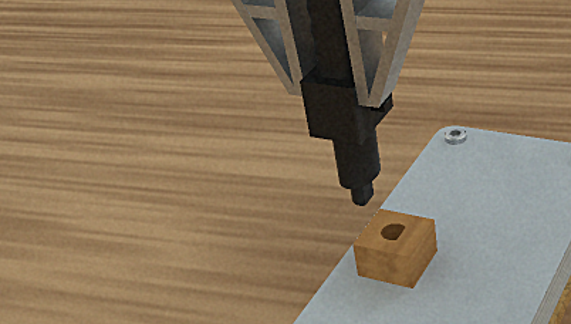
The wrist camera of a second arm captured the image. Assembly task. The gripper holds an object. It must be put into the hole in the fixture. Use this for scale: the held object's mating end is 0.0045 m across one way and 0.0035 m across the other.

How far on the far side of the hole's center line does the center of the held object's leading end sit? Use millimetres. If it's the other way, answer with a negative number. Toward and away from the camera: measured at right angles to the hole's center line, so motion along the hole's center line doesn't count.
1.8
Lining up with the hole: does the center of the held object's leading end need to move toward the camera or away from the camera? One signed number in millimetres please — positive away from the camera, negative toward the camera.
-1.8
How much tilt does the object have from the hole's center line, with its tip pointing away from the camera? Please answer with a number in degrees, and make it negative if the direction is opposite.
0
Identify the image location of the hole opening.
[393, 231]
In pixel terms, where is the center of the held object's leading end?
[363, 199]
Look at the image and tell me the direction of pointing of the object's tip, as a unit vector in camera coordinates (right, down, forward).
[0.12, 0.78, 0.62]
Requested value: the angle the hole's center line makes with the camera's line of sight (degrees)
52°
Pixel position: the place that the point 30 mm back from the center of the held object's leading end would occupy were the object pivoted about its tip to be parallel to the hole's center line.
[342, 56]
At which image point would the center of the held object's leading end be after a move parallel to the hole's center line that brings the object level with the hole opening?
[368, 229]
